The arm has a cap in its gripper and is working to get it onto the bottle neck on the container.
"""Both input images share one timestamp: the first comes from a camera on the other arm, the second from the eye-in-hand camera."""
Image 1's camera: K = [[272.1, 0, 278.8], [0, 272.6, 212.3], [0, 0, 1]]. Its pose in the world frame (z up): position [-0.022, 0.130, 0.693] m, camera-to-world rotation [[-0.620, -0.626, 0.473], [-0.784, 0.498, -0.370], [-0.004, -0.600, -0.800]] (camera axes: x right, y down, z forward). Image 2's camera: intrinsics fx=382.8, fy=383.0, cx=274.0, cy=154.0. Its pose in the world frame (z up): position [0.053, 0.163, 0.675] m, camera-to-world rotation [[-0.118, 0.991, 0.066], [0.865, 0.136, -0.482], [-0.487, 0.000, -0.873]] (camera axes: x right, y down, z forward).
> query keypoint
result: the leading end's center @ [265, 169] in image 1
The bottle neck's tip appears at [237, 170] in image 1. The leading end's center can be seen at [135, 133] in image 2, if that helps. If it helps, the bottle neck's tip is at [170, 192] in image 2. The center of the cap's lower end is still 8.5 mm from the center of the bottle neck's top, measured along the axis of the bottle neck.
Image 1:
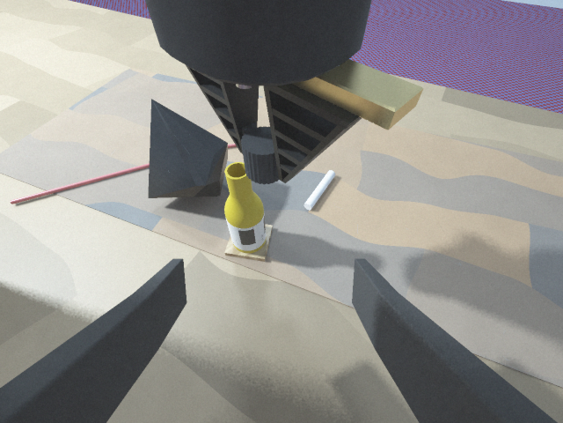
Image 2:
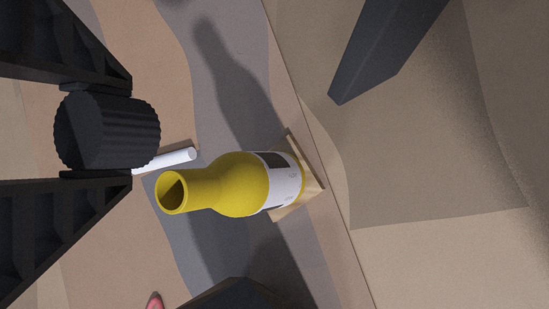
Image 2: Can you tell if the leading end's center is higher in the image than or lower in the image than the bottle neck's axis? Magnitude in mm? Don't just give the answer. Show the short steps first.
Leading end at [135, 133], bottle neck at [170, 192]
Gap along the axis ≈ 8.5 mm
Pushed straight on, it lands at [158, 135]
Its miss has a component of 57.2 px toward the top of the picture
Scale that way ≈ 3.29 px/mm
Offset = 57.2 / 3.29 = 17.4 mm
Answer: 17.4 mm higher
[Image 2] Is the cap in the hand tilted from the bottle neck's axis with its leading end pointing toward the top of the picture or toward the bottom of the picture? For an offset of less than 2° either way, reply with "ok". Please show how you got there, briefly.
Leading end at [135, 133]
10 mm back along its center line: [105, 132]
If it were straight, that would be at [105, 132]
The difference has a component of 0.0 px toward the top of the picture
At about 3.78 px/mm, that's 0.0 / 3.78 = 0.0 mm
Its rear end leans asin(0.0 / 10) = 0° that way
Answer: ok
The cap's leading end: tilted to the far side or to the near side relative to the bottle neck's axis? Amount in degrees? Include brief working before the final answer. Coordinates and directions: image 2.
If it were straight, the cap would be seen about 49° from end-on
It's seen about 49° from end-on
Its rear end leans 49 - 49 = 0°
Answer: 0°
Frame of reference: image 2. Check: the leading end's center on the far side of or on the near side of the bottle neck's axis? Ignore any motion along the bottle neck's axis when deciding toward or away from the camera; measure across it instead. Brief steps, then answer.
Image 2: leading end at [135, 133], bottle neck at [170, 192]
Image 1: leading end at [265, 169], bottle neck at [237, 170]
Let g be the gap along the axis, d the offset away from image 2's camera, and s the offset downward in image 2
s ≈ -17.4 mm
In image 2 it looks 7.8 mm out along the axis: 0.7 g + 0.71 d + 0.07 s = 7.8
In image 1 it looks 13.7 mm across the axis (right is positive): 0.81 d - 0.58 s = 13.7
Solving: g = 8.4 mm, d = 4.5 mm
Answer: far side
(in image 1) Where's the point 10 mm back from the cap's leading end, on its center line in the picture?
[264, 154]
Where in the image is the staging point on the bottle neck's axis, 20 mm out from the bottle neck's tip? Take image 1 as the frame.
[232, 140]
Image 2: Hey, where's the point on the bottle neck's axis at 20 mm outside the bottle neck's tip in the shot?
[113, 198]
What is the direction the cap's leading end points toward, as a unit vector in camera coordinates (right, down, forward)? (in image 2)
[0.49, 0.00, 0.87]
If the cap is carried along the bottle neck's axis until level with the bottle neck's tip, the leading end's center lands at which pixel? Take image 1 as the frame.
[266, 181]
